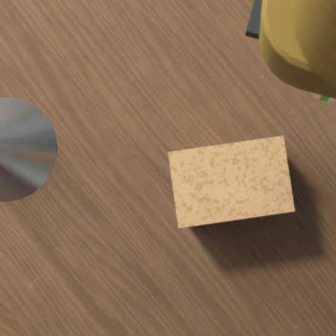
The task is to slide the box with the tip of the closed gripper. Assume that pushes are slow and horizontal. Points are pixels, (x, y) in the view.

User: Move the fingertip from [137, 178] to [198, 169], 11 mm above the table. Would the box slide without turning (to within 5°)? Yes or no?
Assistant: No
